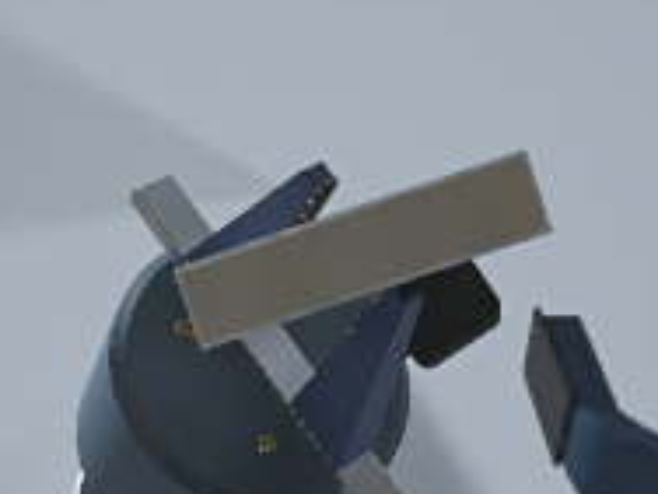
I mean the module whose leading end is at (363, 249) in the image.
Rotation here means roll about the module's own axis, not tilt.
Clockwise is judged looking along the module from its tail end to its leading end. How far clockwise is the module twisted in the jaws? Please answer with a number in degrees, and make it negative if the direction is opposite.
-18
